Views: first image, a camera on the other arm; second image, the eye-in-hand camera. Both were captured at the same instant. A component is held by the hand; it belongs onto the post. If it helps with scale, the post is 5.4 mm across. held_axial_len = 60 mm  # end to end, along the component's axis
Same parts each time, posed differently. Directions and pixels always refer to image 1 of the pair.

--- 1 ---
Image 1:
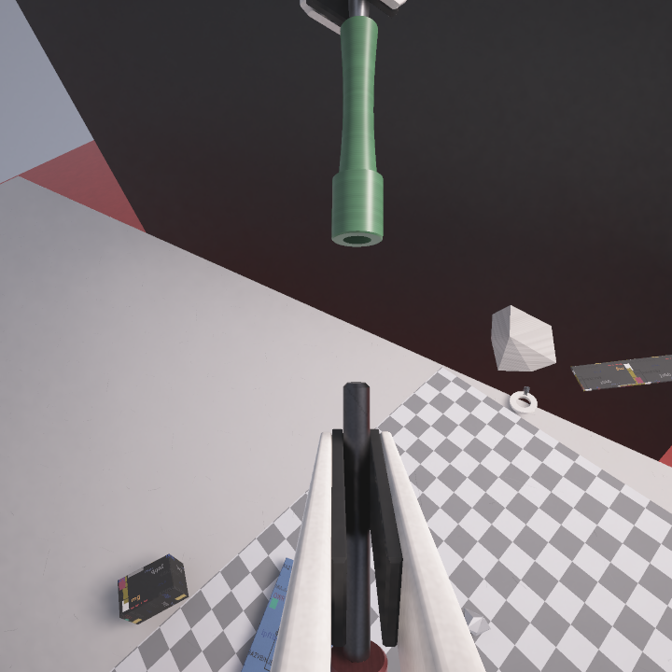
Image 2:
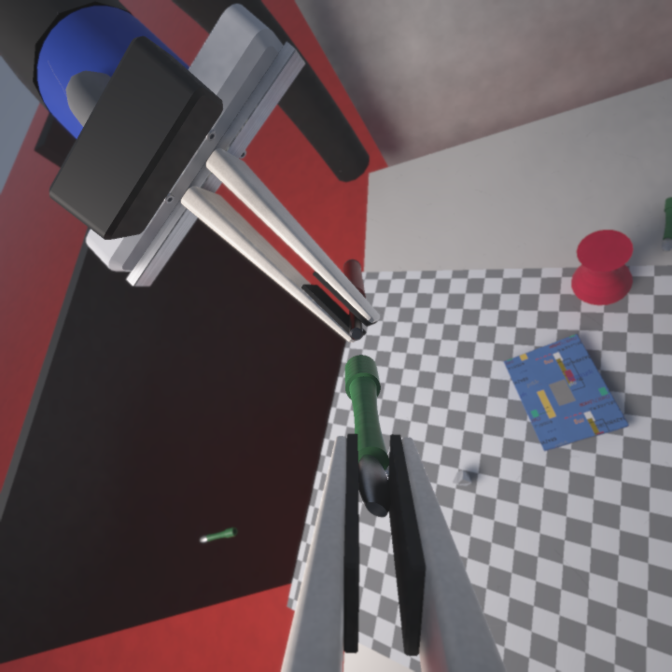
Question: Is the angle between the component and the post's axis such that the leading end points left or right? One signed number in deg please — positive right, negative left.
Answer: -1
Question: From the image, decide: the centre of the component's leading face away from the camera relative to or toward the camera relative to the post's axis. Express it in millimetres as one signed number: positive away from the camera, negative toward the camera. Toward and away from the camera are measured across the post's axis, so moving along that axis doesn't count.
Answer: 1
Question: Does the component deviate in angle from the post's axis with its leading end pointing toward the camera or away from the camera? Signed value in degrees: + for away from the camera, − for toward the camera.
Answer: -2

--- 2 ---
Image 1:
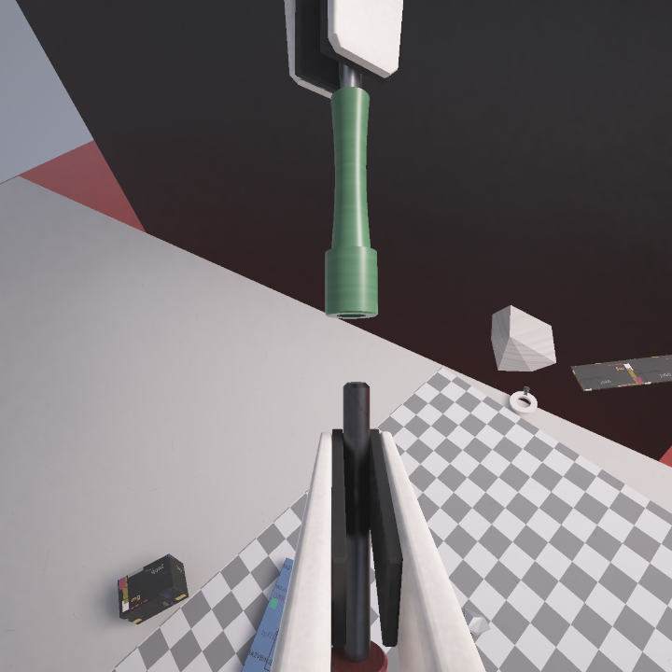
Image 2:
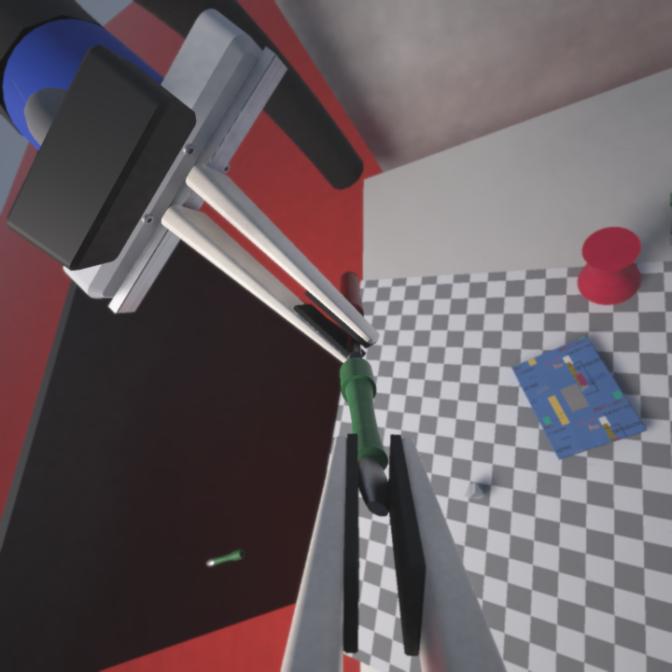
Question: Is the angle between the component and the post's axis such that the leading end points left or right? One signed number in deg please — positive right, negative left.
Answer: 0
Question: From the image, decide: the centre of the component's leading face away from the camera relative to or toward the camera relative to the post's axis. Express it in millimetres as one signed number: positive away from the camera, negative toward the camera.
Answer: -1
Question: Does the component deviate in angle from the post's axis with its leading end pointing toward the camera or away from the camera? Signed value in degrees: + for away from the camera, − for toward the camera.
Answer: -3

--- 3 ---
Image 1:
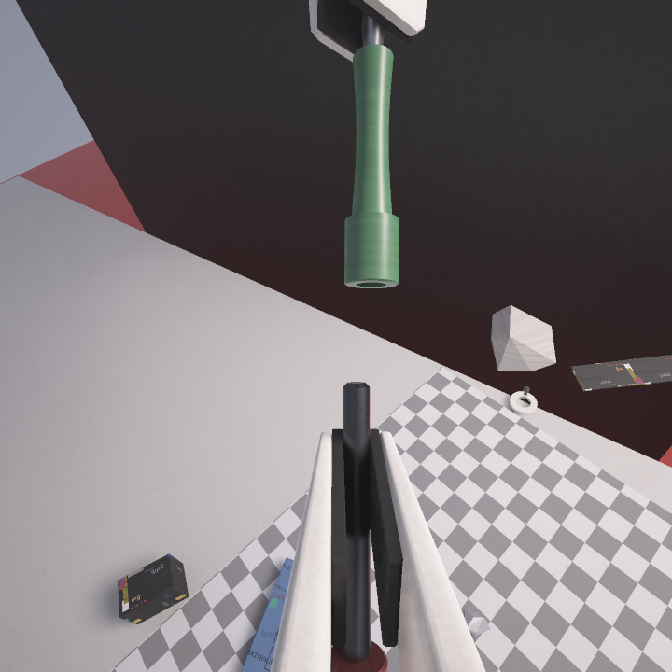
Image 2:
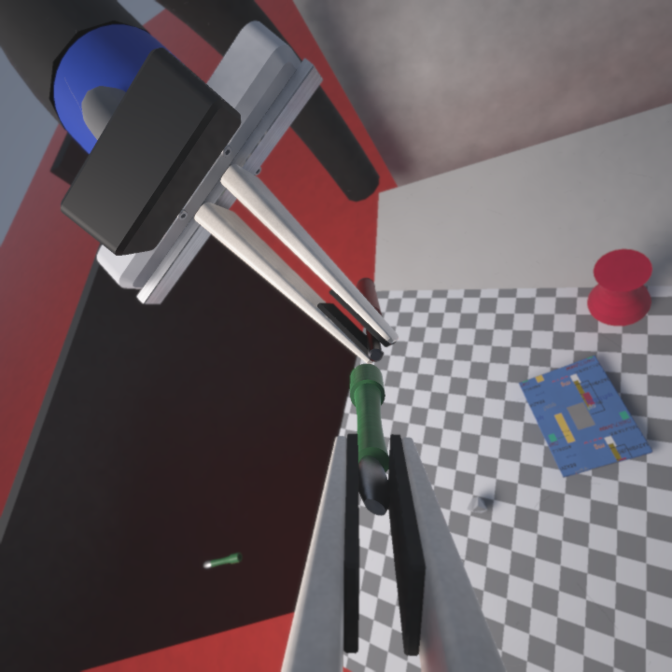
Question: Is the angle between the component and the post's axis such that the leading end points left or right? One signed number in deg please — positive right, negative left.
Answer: -1
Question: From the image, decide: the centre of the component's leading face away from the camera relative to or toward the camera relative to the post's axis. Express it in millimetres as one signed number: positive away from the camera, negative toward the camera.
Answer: -3
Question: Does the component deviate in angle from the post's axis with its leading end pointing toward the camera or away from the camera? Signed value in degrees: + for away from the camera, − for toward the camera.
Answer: 0

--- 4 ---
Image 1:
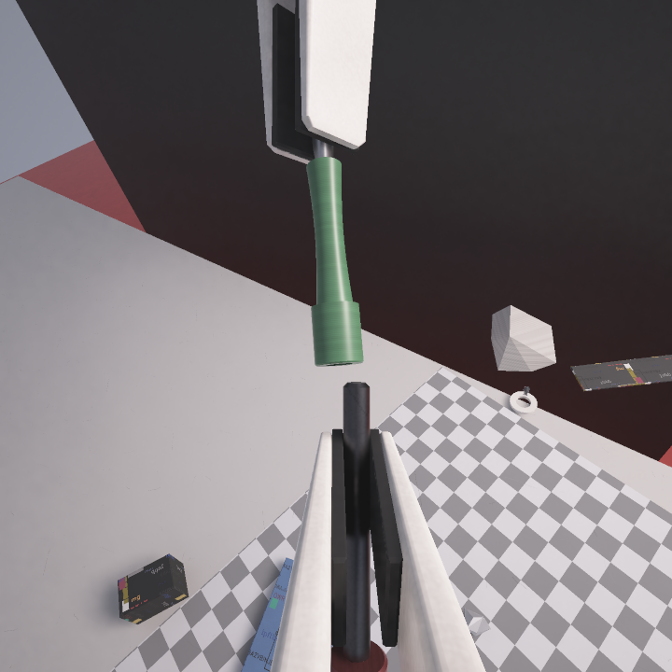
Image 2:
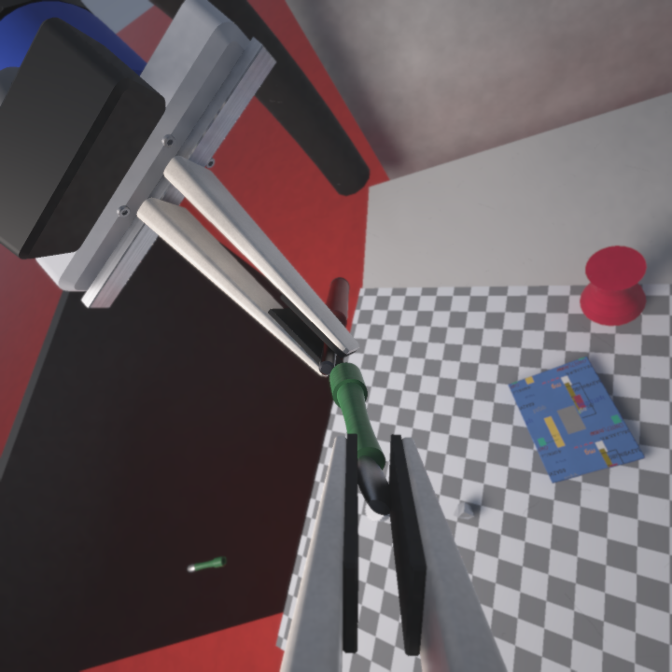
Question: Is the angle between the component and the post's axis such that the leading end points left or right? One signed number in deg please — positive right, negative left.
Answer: 5
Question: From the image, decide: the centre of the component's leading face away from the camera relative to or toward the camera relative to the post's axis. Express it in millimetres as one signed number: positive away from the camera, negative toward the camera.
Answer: 6
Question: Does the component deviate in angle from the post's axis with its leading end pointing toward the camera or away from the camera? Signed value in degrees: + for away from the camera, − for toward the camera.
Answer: -6

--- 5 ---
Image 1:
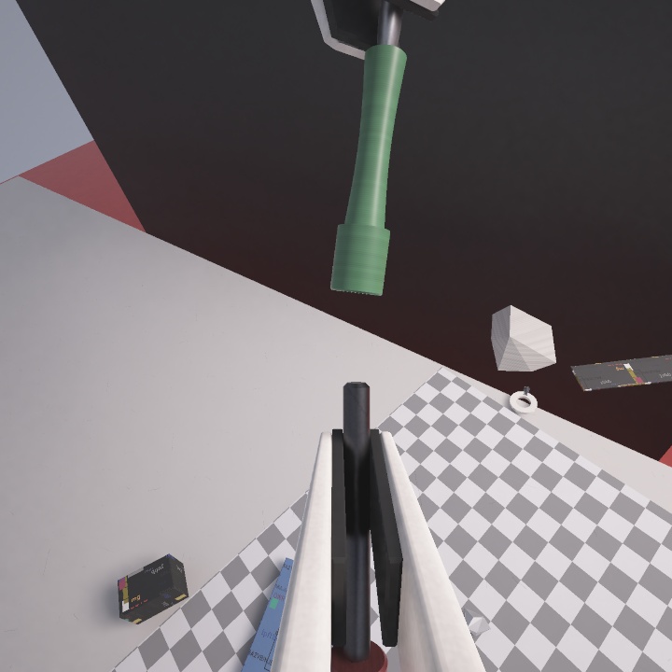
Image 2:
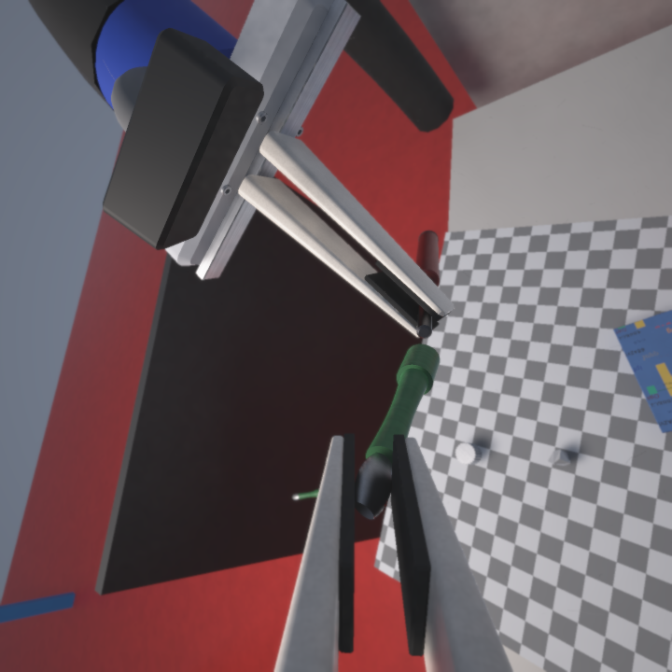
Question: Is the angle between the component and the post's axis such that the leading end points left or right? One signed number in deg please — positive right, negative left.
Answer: -7
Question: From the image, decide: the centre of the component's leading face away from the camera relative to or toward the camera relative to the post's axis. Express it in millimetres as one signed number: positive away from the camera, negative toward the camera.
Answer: 0
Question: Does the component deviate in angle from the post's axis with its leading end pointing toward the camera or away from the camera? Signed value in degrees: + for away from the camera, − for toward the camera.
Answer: 7
